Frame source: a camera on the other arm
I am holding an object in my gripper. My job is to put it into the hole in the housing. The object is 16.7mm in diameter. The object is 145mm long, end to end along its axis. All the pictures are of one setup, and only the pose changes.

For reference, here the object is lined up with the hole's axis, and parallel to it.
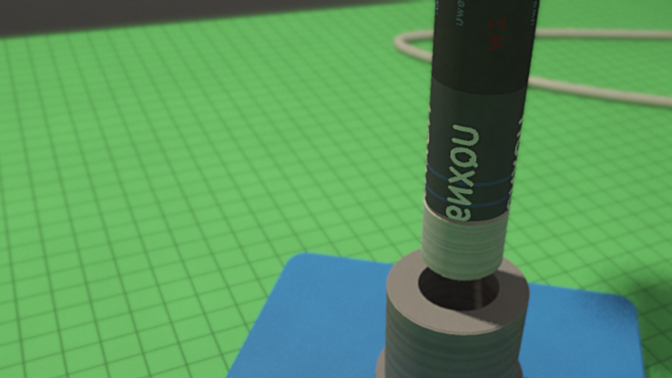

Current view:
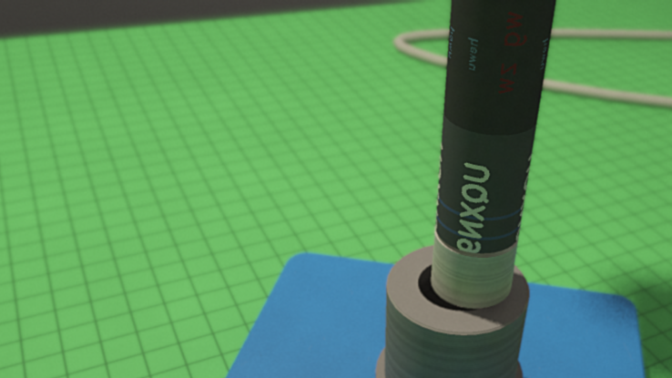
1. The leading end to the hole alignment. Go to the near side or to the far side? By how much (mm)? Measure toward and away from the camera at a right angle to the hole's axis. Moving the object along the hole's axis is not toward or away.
Far side, 0.2 mm
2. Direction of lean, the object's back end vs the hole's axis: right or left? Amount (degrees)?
0°
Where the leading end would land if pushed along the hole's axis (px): [470, 286]
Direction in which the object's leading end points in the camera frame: [-0.08, 0.79, 0.60]
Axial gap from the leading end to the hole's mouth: 0.1 mm
